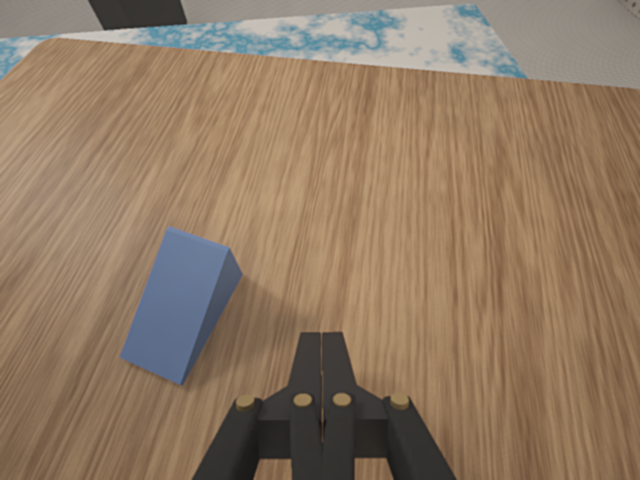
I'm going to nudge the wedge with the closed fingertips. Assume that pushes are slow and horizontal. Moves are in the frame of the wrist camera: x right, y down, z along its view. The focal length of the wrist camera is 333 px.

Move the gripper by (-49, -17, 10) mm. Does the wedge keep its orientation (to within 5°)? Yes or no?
Yes
